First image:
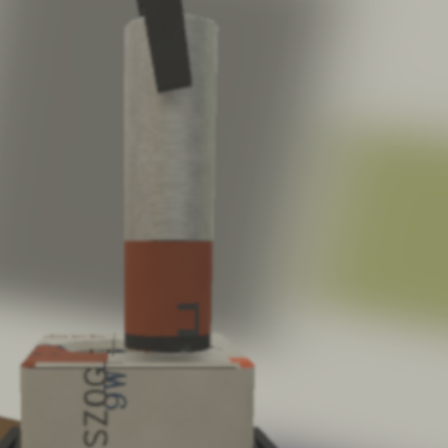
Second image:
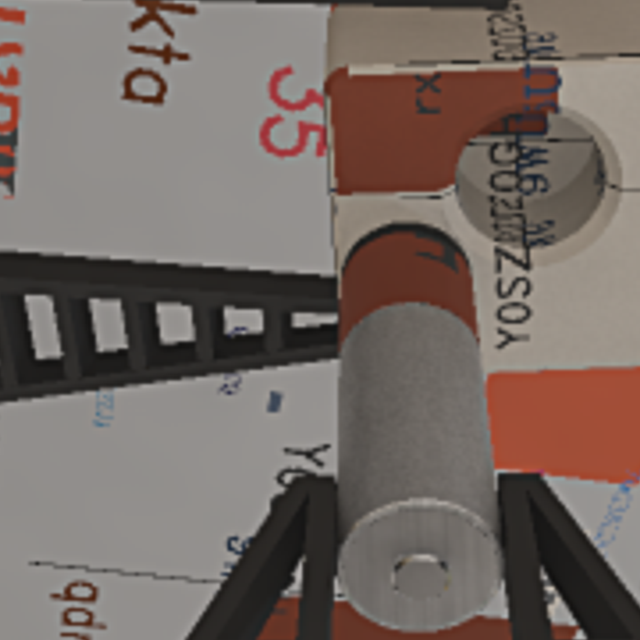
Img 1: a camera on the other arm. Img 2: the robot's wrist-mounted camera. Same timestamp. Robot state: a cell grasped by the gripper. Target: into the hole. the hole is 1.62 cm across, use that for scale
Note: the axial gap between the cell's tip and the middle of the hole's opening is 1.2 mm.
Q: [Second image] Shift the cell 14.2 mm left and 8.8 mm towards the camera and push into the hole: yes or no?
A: No. That move goes the wrong way. Shift the cell 14.2 mm right and 8.8 mm towards the camera. Then slide it straight in.
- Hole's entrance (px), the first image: (109, 346)
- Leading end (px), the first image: (167, 348)
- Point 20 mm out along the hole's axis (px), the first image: (109, 233)
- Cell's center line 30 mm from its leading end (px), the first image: (169, 160)
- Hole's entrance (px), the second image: (531, 187)
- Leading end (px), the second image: (406, 278)
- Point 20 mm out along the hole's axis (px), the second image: (546, 280)
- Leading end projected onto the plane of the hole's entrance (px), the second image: (406, 273)
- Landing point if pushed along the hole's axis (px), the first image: (167, 356)
